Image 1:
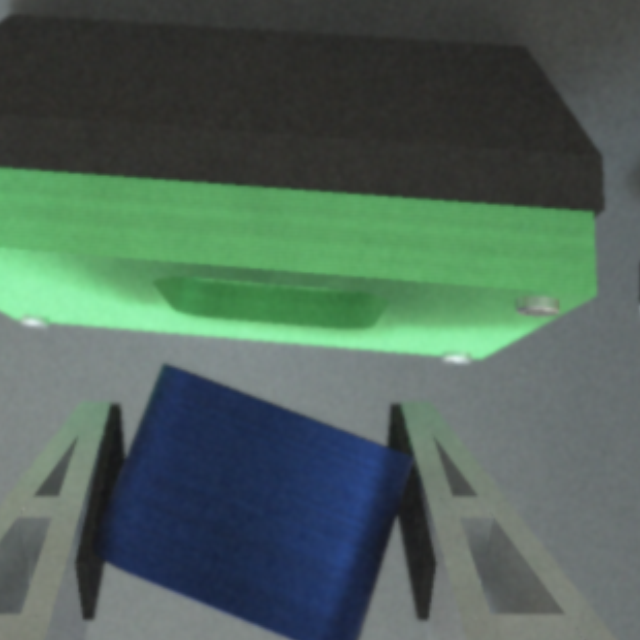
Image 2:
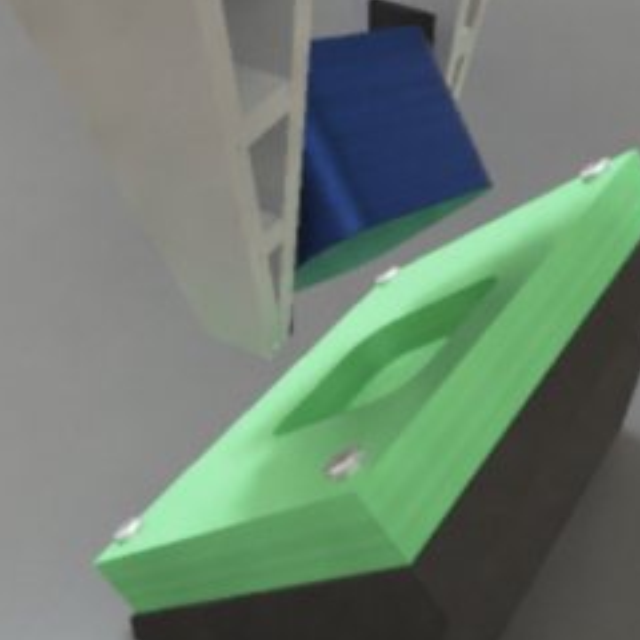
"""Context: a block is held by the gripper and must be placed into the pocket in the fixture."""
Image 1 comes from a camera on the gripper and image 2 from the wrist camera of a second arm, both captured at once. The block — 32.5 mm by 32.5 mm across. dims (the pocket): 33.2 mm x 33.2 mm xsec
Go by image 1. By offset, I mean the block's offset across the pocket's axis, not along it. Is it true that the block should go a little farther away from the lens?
Yes
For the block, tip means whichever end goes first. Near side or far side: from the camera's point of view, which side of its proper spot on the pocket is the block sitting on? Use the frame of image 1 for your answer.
Near side
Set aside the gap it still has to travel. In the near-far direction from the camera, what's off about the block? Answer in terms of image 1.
It's too near the camera.
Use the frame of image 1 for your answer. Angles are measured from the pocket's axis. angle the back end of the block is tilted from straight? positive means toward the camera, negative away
-2°
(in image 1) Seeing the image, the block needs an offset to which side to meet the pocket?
The left
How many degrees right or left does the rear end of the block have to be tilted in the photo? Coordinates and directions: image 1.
15° right.
